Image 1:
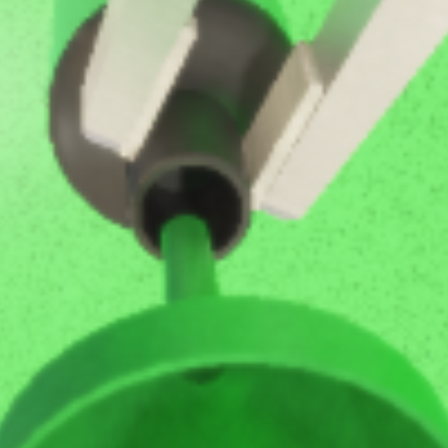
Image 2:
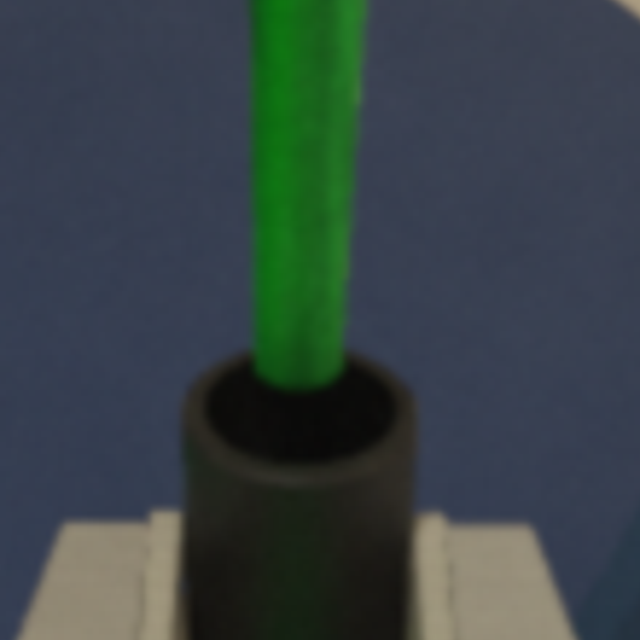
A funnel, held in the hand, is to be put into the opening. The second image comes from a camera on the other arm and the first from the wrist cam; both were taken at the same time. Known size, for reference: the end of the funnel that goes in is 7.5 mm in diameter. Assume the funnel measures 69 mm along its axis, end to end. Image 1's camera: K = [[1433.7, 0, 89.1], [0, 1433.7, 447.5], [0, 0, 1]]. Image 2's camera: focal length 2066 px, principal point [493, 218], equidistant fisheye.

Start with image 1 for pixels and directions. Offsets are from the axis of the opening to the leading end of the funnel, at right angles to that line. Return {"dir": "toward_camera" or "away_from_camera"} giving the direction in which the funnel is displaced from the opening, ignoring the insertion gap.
{"dir": "away_from_camera"}

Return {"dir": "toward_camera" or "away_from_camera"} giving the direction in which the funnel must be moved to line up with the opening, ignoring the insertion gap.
{"dir": "toward_camera"}

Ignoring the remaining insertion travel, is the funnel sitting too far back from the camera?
Yes.

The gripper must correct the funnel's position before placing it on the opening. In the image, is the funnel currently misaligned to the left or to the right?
To the left

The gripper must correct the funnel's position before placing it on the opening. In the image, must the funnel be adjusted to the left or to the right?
To the right
